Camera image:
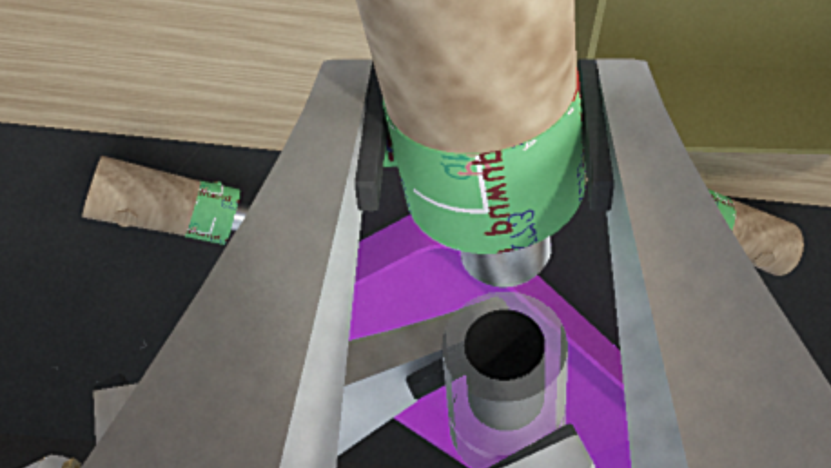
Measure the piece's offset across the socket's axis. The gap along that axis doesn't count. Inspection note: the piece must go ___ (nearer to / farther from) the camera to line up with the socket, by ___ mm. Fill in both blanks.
Farther from, 3.2 mm

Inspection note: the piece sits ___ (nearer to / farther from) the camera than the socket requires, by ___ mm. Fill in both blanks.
Nearer to, 3.2 mm

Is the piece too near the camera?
Yes

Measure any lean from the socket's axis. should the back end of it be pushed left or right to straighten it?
right
